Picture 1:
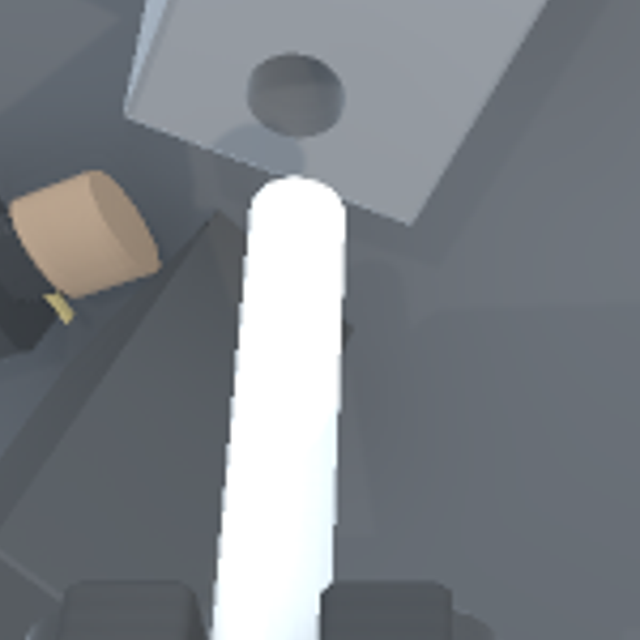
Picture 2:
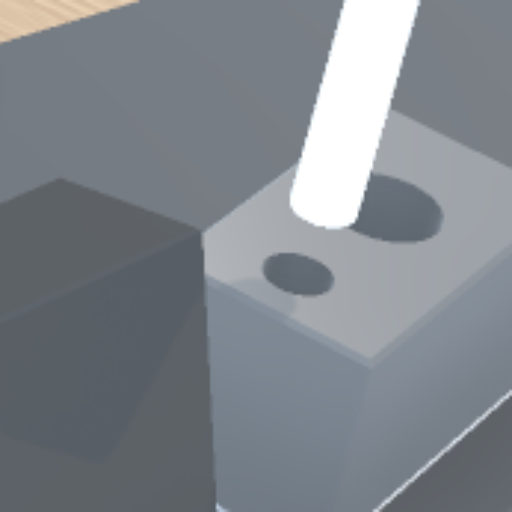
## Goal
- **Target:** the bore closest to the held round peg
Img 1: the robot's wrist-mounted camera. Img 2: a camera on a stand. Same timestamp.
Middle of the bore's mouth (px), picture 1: (295, 96)
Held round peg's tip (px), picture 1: (298, 214)
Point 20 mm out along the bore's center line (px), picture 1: (283, 219)
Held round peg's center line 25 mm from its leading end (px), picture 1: (286, 393)
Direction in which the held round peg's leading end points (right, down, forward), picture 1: [-0.02, -0.81, 0.59]
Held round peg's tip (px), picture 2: (323, 207)
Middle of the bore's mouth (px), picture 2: (298, 274)
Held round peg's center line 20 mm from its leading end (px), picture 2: (356, 89)
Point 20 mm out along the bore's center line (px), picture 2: (328, 158)
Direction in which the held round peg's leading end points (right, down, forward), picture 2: [-0.19, 0.80, 0.57]
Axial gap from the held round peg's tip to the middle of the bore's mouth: 0.0144 m
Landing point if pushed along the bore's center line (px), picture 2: (301, 290)
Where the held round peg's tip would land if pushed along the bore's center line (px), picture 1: (305, 128)
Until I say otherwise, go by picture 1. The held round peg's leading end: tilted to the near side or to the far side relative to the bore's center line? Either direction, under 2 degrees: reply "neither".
neither
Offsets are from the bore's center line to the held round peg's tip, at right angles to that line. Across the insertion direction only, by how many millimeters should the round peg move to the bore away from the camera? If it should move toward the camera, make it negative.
-3.9 mm
